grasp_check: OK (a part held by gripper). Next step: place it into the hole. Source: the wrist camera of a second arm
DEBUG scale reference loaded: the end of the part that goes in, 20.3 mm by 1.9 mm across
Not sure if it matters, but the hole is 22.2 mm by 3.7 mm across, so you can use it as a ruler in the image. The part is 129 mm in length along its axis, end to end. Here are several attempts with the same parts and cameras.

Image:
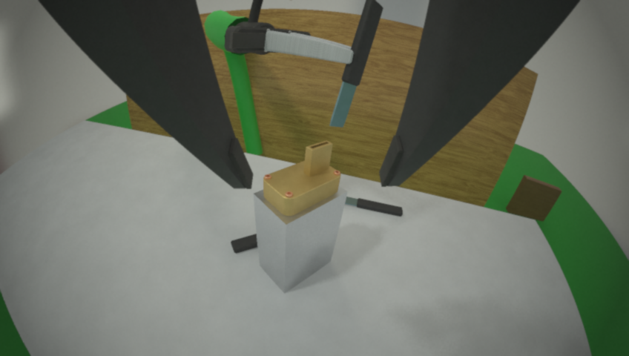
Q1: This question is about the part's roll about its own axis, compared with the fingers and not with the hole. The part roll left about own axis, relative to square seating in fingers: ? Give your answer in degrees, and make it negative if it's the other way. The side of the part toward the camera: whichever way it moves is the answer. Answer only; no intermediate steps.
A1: +6
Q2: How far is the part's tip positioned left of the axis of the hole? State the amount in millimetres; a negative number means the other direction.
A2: -13.2
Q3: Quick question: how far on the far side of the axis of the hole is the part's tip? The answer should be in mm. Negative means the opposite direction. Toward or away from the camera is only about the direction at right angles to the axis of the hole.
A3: +13.2
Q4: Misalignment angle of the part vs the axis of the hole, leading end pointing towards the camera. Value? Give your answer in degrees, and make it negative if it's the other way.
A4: +11
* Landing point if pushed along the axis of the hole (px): [334, 141]
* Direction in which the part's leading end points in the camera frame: [-0.27, 0.88, 0.39]
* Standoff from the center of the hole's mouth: 15.6 mm

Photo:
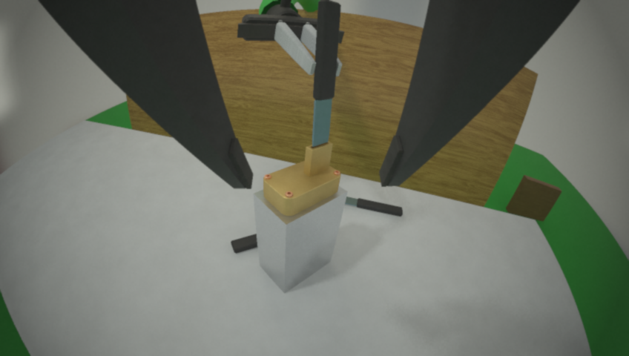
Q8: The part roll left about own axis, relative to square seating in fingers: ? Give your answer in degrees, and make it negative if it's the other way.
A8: -22
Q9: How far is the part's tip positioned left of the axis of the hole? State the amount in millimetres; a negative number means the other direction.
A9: -0.5
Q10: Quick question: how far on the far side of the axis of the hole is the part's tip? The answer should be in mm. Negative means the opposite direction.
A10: -0.5
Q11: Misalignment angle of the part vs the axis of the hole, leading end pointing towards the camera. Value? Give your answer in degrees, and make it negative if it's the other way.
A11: +3
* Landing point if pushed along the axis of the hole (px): [320, 145]
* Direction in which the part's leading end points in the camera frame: [-0.05, 0.86, 0.51]
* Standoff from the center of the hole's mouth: 1.3 mm

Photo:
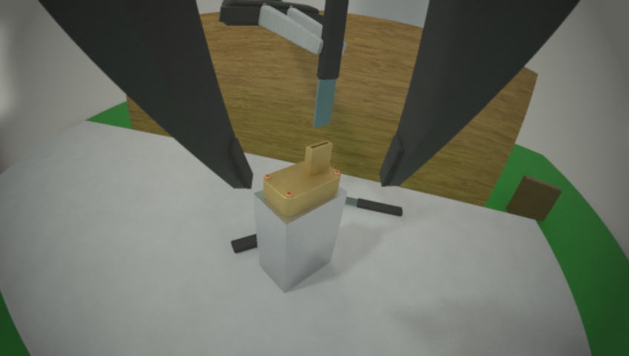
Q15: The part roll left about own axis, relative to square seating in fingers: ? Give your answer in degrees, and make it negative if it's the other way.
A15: -9
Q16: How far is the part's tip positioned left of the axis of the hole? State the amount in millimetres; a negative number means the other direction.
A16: +0.4
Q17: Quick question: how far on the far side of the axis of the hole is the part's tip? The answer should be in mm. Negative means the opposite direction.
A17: -0.2
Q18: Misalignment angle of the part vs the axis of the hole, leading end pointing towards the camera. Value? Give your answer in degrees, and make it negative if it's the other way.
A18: 0
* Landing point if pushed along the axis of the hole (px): [319, 144]
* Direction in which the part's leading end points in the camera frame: [-0.10, 0.83, 0.55]
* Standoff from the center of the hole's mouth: 19.8 mm

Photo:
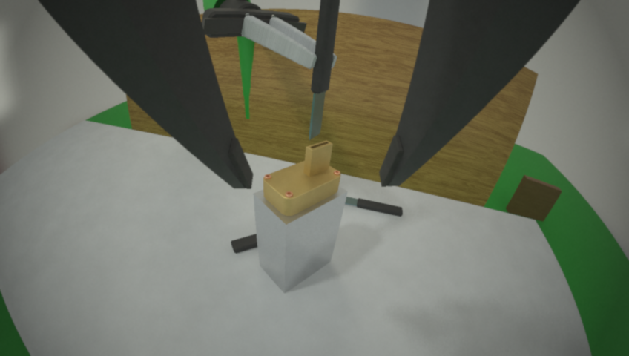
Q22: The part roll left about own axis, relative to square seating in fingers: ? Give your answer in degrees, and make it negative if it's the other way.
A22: -19
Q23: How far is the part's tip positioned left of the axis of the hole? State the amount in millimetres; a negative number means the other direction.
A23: +5.7
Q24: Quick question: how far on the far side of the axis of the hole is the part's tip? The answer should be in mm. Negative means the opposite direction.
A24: +2.1
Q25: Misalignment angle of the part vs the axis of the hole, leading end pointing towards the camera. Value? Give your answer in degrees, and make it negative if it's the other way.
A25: 0
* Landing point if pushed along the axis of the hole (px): [313, 143]
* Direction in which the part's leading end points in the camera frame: [-0.10, 0.83, 0.55]
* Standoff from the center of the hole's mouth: 7.0 mm

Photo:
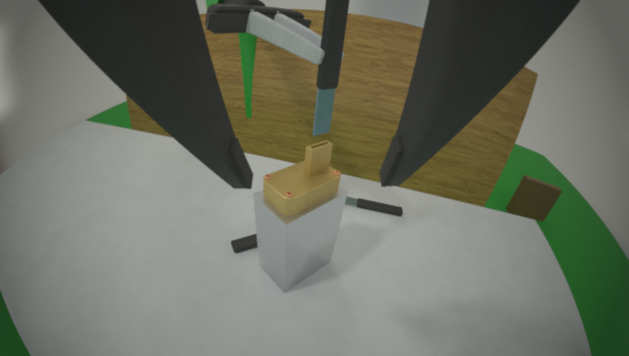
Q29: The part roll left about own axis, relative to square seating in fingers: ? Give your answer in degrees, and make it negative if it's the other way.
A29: 0
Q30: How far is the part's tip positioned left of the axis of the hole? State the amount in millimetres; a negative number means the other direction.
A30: 0.0
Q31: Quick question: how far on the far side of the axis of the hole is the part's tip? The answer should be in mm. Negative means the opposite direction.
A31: 0.0
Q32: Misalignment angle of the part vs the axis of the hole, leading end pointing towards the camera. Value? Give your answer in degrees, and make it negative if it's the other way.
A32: 0
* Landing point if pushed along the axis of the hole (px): [319, 144]
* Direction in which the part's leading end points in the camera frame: [-0.10, 0.83, 0.55]
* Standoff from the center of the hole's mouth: 11.4 mm

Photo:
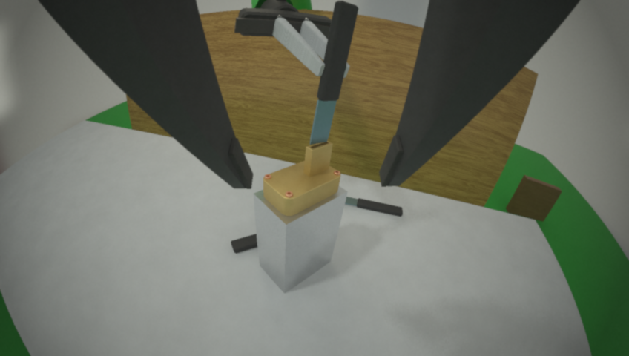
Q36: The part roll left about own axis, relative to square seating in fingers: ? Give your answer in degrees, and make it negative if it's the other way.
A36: -9
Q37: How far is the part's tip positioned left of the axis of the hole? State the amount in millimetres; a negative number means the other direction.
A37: +1.4
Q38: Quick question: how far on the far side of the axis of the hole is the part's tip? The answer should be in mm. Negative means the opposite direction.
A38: +2.0
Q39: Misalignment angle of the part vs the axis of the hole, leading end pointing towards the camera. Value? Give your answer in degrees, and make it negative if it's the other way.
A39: -1
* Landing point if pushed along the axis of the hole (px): [318, 143]
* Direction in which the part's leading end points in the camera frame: [-0.17, 0.81, 0.56]
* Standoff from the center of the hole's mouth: 0.9 mm

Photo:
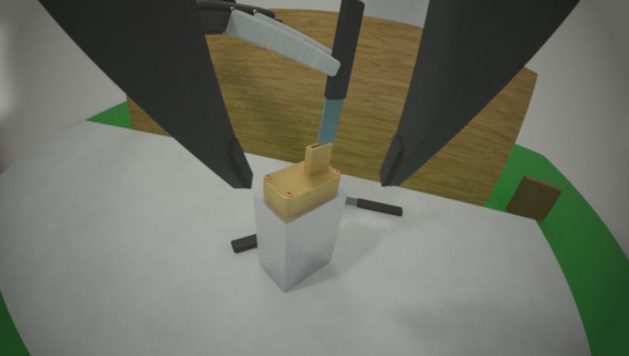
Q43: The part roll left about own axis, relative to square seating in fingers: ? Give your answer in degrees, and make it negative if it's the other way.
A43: +27
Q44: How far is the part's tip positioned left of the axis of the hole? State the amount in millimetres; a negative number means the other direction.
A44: -5.3
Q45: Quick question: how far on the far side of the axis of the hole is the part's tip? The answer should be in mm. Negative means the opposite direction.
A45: -4.3
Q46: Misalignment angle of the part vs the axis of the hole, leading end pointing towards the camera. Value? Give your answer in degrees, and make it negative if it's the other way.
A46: 0
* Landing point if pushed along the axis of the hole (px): [325, 147]
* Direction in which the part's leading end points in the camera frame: [-0.16, 0.82, 0.55]
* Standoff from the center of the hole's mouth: 4.2 mm

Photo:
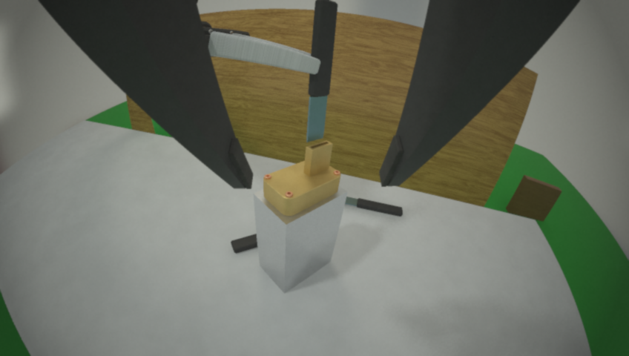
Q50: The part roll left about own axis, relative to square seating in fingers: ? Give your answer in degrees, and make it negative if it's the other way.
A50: +30
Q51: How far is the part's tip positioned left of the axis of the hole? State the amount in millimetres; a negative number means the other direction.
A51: +5.0
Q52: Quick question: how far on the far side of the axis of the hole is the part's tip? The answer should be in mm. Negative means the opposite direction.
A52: +5.0
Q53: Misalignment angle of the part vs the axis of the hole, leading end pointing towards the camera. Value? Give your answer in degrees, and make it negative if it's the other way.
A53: +2
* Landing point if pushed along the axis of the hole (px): [314, 142]
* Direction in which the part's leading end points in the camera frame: [-0.08, 0.85, 0.52]
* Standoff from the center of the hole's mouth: 2.2 mm
